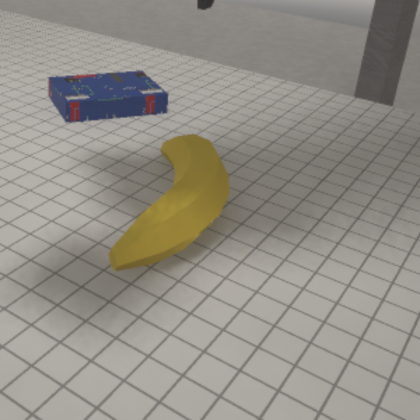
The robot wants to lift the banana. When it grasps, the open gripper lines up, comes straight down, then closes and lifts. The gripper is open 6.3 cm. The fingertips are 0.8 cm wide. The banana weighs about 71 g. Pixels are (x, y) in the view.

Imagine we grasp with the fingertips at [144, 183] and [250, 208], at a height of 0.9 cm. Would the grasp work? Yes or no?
Yes
